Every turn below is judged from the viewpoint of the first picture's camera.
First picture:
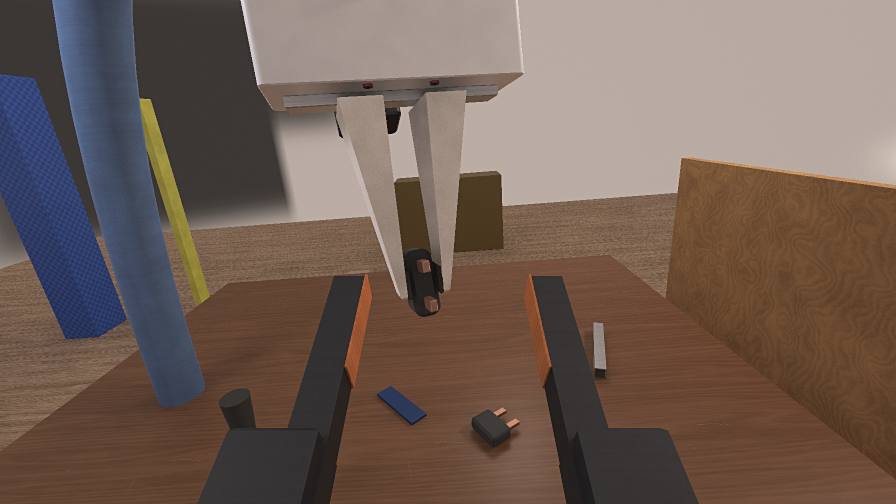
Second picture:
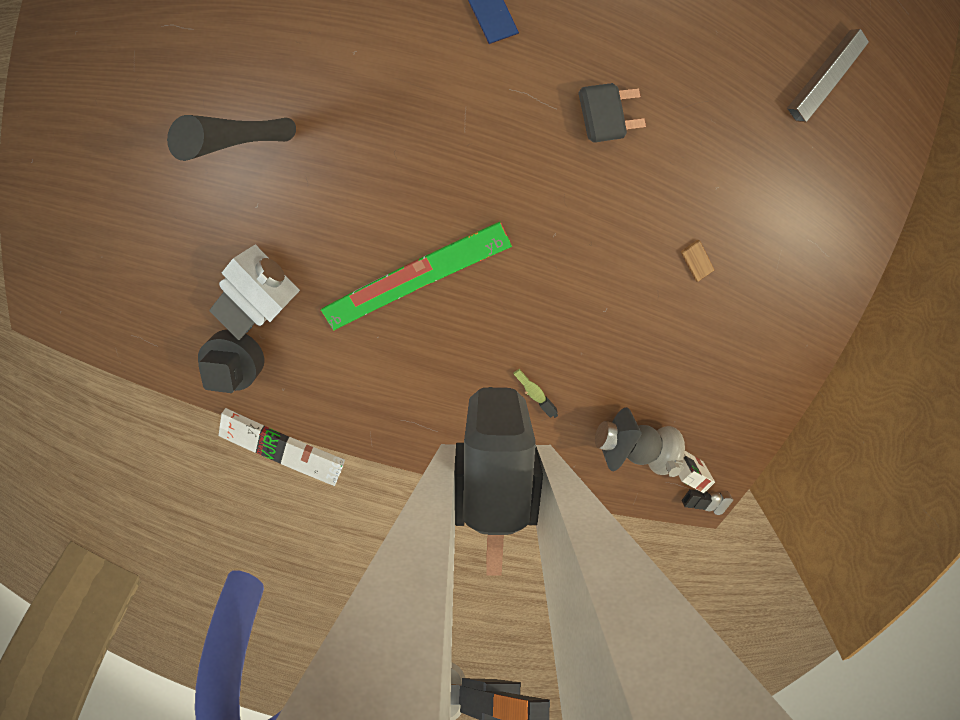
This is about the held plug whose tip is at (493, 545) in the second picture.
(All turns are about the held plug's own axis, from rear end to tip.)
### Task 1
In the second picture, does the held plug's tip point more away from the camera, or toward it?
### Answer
Away
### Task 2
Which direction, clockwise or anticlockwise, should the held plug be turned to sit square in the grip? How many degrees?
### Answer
Clockwise, 2°
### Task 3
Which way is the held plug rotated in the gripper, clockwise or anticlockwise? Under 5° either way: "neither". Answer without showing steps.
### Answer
neither
